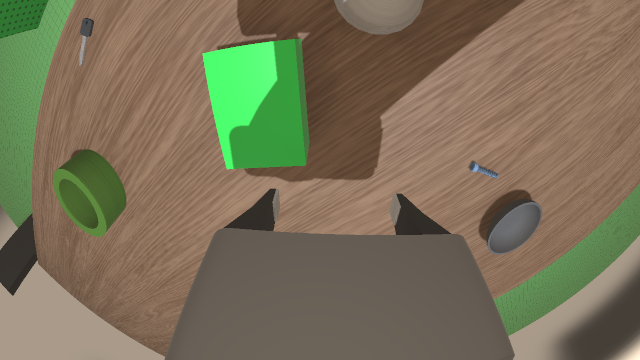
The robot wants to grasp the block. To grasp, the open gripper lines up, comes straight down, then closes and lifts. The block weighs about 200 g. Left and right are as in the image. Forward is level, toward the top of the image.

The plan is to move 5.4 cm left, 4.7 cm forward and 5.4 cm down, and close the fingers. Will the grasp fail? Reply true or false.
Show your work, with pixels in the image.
Open fingertips: (217, 102) and (308, 101)
Their height above the table: 2.2 cm
Way in: clear.
The fingers overlap it by 2.0 cm from their tips.
Width at the pads: 6.1 cm
Once gripped, the pads press on it about 5° from head-on.
Weight: about 200 g
Center of mass: (262, 102), 0.1 cm horizontally from the middle of where it's gripped
The pads can hold that.
Answer: false
